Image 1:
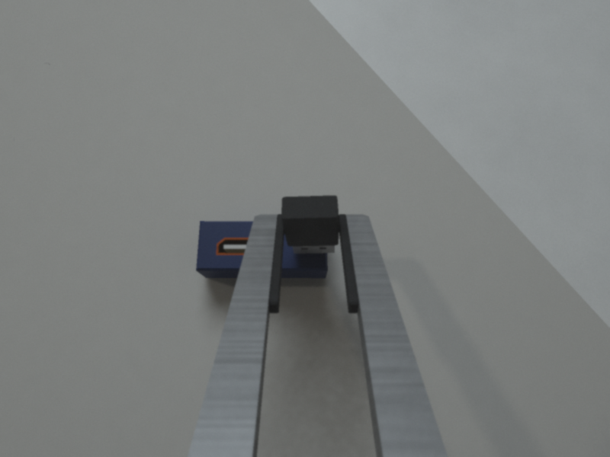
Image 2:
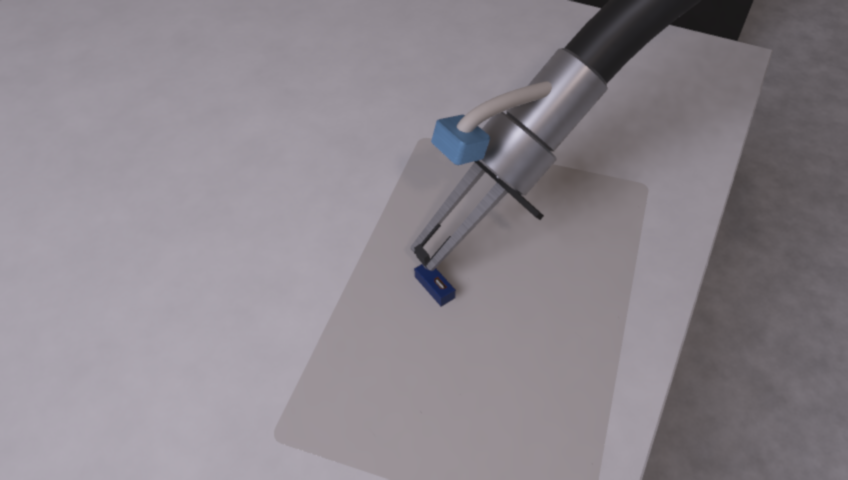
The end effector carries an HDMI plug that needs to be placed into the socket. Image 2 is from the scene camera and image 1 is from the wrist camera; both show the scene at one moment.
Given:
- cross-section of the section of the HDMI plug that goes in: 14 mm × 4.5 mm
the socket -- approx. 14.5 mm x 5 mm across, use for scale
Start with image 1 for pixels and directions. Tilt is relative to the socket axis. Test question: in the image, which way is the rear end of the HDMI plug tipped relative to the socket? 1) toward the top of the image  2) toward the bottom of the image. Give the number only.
1
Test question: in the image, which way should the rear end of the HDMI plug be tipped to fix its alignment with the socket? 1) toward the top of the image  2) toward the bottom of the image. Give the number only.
2
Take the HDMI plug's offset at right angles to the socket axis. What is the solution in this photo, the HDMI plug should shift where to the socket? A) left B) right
A
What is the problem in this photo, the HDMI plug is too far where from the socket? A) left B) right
B
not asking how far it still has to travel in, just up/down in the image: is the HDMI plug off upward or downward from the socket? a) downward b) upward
a
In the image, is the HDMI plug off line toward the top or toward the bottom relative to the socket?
Toward the bottom
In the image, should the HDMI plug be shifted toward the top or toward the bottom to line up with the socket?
Toward the top
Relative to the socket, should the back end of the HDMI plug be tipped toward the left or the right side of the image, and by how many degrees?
Toward the right side, 4 degrees
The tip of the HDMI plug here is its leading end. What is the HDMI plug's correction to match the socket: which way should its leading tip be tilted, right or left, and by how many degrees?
Left, 4 degrees
